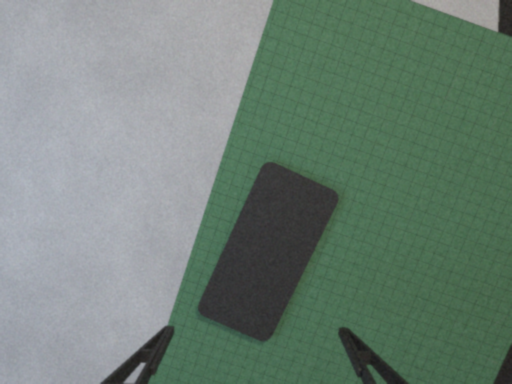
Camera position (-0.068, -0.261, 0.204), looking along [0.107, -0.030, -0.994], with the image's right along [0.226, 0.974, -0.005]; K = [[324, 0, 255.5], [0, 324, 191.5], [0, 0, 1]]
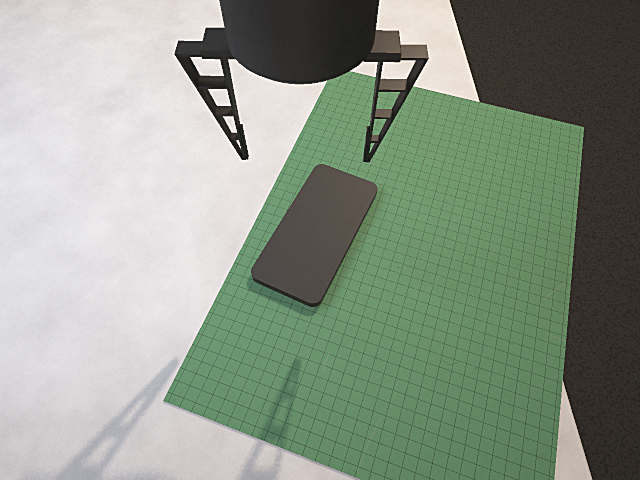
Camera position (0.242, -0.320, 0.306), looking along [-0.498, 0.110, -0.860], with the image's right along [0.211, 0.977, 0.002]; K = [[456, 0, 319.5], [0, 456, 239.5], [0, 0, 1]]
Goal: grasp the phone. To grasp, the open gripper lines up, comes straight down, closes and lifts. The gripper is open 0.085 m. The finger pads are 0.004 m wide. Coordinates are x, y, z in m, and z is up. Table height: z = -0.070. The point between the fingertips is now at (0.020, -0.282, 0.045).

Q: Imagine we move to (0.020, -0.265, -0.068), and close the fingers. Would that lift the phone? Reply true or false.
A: false

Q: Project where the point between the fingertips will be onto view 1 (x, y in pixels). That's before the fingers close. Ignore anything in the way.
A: (276, 256)

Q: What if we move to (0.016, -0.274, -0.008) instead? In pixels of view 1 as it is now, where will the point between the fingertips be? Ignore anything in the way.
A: (267, 279)

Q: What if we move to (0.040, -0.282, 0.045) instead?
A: (264, 365)

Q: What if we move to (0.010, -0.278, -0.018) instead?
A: (259, 267)

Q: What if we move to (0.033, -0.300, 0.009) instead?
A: (234, 324)

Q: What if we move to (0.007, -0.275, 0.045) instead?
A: (264, 303)

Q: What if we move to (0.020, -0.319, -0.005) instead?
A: (204, 301)

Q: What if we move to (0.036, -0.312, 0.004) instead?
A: (217, 327)
